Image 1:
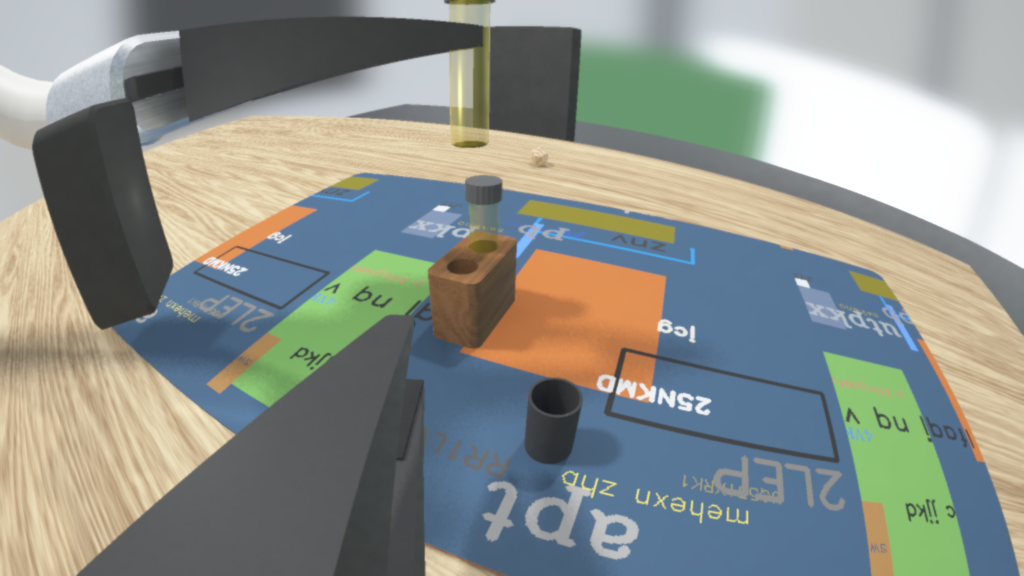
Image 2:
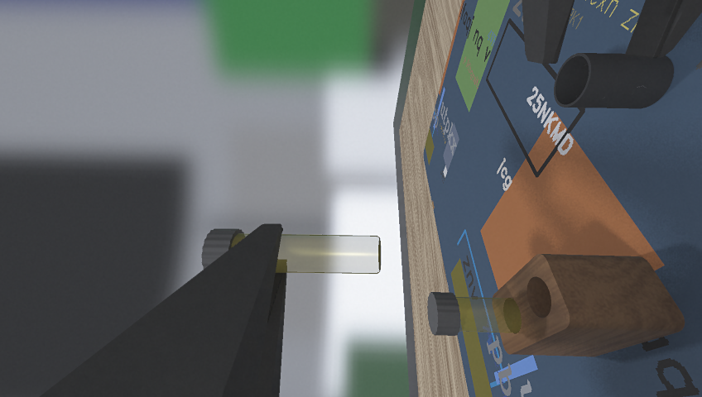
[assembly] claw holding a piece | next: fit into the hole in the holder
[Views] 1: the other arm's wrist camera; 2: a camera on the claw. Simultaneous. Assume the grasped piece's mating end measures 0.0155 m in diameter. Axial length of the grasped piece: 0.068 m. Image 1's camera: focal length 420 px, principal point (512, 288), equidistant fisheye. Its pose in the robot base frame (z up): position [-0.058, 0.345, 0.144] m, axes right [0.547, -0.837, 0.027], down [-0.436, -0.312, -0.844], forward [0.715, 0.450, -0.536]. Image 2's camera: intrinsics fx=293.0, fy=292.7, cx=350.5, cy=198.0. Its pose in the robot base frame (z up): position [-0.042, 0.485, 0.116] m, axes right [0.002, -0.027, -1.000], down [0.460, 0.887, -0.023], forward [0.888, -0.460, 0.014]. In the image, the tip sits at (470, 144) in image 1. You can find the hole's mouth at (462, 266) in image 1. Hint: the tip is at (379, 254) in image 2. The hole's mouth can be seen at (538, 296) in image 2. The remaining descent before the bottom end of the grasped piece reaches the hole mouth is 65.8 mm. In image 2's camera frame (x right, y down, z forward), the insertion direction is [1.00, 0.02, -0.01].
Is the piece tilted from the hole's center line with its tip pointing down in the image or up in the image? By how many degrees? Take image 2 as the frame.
Up, 0.7°

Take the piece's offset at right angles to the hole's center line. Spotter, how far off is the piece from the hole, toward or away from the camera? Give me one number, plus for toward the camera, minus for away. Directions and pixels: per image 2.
+6 mm

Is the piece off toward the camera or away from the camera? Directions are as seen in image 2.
toward the camera
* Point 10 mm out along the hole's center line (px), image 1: (461, 248)
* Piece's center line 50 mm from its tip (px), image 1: (469, 21)
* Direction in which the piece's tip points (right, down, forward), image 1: [-0.02, 0.85, 0.53]
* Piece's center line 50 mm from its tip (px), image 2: (257, 252)
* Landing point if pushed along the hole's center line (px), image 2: (542, 258)
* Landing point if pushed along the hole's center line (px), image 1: (472, 282)
